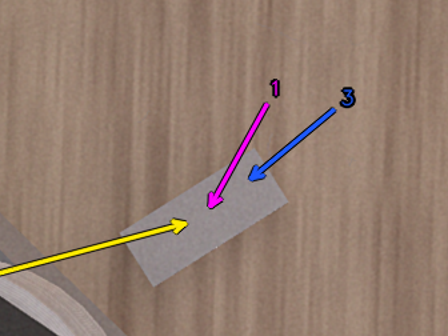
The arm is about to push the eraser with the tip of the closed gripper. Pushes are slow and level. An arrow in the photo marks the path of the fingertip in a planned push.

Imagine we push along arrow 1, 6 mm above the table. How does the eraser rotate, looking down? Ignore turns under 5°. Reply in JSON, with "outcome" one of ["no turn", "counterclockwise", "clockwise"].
{"outcome": "clockwise"}
